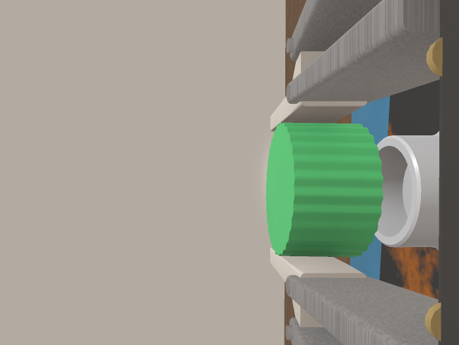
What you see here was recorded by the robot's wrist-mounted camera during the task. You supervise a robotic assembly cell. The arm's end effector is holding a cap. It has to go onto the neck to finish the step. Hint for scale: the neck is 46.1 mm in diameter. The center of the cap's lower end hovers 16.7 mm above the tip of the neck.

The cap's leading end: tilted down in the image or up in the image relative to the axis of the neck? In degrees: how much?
down, 1 degree
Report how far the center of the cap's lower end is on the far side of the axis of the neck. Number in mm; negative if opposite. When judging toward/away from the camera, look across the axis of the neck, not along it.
-5.1
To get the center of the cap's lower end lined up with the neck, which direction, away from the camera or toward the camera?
away
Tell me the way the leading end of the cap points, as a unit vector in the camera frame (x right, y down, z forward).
[1.00, 0.02, 0.01]
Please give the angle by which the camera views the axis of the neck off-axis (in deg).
64 degrees
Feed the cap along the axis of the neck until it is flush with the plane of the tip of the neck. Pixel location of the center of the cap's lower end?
(392, 190)
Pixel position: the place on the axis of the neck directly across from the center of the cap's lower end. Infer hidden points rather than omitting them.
(346, 191)
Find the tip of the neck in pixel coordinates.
(386, 191)
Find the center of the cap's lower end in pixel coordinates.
(351, 190)
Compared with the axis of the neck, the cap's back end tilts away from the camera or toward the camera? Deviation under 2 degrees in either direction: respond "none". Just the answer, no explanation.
none
